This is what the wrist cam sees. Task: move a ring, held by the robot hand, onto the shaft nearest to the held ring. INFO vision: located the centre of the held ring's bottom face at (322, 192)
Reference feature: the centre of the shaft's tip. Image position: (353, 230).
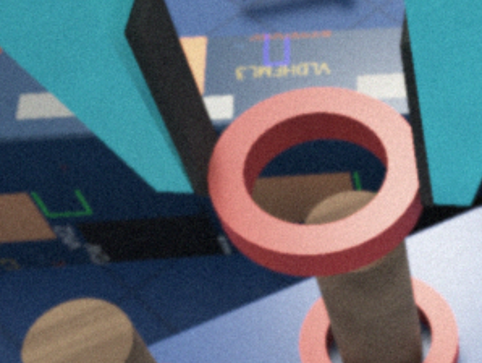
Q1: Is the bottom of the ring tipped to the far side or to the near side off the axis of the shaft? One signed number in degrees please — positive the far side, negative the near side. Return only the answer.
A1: 0
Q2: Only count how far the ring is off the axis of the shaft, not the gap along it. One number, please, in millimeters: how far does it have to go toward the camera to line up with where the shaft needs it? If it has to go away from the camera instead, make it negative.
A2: -1.9 mm
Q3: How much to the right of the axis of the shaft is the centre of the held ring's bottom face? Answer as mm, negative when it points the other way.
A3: -2.7
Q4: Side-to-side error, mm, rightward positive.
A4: -2.7 mm
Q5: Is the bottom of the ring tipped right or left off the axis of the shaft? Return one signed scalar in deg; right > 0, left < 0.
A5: 0
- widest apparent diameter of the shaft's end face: 100 px
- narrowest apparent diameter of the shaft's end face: 80 px
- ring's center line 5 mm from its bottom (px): (316, 167)
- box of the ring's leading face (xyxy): [218, 114, 424, 277]
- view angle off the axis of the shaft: 37°
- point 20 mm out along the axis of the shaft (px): (330, 134)
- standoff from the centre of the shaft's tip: 11.9 mm
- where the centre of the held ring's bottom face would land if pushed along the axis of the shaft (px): (337, 245)
